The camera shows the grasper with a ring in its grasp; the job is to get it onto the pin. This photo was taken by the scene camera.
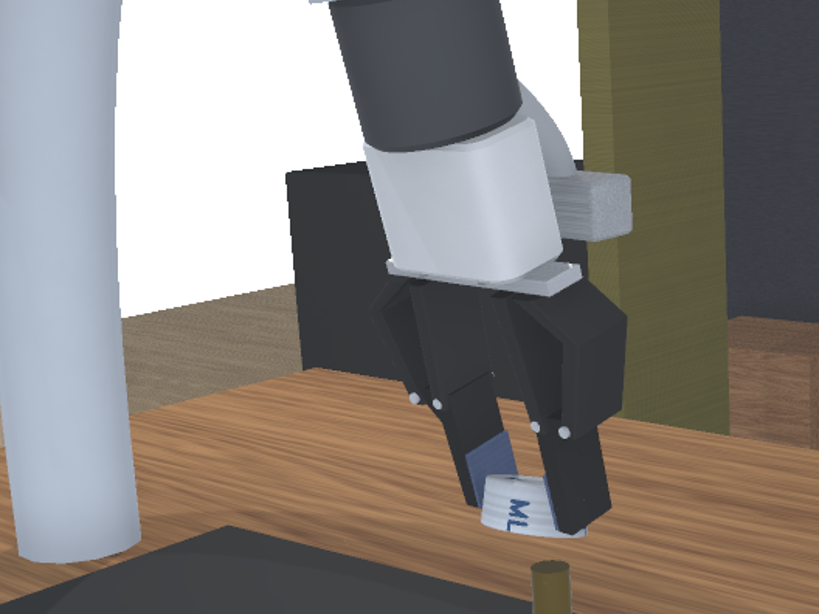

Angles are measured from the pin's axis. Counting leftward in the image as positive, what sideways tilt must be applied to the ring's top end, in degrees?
10°
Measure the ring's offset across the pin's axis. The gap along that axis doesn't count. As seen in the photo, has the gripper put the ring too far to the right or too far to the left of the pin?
It has put it too far to the left.
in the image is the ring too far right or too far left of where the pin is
too far left
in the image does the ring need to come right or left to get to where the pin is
right
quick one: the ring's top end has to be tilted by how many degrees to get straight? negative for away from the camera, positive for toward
+10°
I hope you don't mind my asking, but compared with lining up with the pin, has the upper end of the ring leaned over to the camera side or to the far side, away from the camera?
Far side
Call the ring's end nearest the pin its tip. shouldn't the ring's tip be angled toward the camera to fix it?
no
